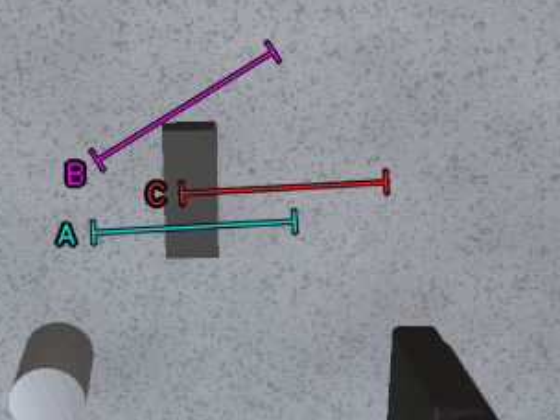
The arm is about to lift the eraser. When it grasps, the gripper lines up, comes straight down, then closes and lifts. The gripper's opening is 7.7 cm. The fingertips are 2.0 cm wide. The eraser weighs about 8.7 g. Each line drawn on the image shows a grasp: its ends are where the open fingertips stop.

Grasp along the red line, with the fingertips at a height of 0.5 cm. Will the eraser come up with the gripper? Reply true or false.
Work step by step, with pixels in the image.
Open fingertips: [181, 193] and [386, 182]
Way in: a finger hits the eraser at [177, 171].
Answer: false
